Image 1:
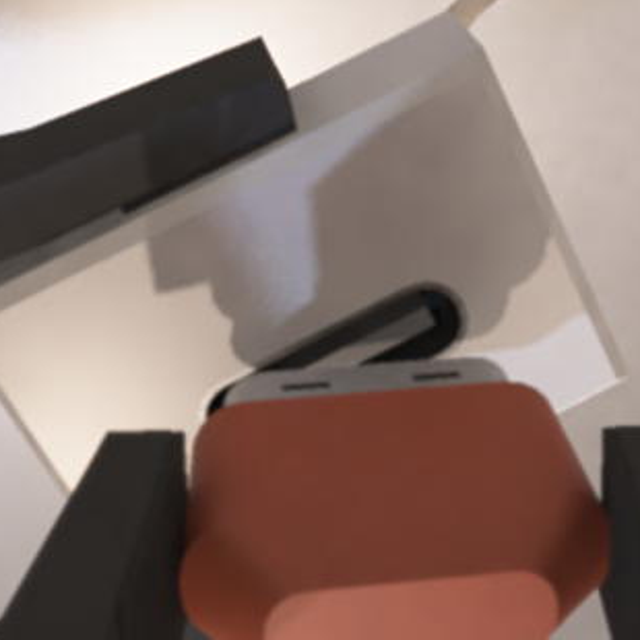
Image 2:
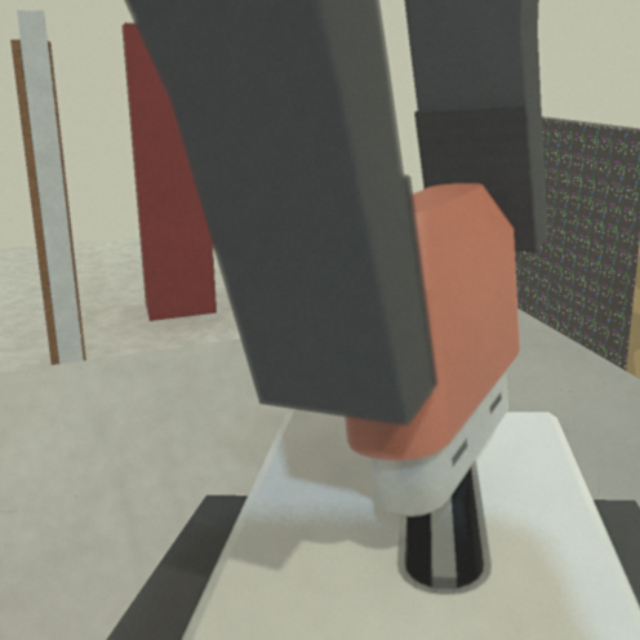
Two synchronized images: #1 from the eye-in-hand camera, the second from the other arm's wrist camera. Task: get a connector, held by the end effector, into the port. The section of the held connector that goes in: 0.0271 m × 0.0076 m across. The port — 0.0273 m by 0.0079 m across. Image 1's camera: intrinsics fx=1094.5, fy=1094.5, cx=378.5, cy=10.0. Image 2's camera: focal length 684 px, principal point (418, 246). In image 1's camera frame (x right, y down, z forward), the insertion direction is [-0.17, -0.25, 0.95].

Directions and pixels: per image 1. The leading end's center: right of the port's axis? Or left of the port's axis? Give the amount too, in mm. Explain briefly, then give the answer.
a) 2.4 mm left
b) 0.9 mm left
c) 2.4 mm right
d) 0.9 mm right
Leading end at (368, 400), port at (334, 369)
Gap along the axis ≈ 6.0 mm
Pushed straight in, it lands at (358, 365)
Its miss has a component of 24.5 px right
Scale that way ≈ 10.14 px/mm
Offset = 24.5 / 10.14 = 2.4 mm
Answer: c
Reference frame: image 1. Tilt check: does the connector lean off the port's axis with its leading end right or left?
right
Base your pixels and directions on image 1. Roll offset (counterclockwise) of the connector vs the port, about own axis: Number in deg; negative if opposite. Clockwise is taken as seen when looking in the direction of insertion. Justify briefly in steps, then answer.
Across its leading end, its midline runs from (225, 412) to (507, 389)
Matched to the port, that would run from (240, 464) to (496, 337)
So it's rolled about 24° clockwise
Answer: -24
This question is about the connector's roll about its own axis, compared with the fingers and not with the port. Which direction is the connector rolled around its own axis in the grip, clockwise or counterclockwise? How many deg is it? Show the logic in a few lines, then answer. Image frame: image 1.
Across its leading end, its midline runs from (225, 412) to (507, 389)
Square in the fingers, that would run from (225, 411) to (507, 390)
So it's rolled about 0°
Answer: 0°
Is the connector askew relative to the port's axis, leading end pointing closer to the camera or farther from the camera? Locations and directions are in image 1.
farther
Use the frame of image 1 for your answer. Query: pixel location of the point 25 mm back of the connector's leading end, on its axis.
(404, 584)
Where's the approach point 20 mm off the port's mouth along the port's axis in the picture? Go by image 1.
(367, 507)
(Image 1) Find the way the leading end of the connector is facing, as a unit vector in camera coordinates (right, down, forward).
[-0.11, -0.18, 0.98]
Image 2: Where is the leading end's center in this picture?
(449, 448)
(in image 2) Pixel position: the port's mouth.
(441, 506)
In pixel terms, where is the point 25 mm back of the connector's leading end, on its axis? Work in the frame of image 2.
(432, 234)
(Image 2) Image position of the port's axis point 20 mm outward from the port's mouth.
(444, 337)
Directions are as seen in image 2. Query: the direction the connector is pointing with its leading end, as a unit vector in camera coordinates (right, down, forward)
[0.08, 0.97, 0.21]
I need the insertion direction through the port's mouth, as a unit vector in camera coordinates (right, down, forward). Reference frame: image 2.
[-0.01, 0.98, 0.19]
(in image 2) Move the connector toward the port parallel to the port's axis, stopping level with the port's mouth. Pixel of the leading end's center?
(448, 495)
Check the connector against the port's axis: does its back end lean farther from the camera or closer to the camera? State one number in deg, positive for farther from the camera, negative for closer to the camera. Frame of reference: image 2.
-1
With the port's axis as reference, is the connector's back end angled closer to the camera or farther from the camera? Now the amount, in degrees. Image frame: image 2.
closer, 1°
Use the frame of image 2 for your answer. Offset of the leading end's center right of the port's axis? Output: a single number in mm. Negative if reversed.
0.7
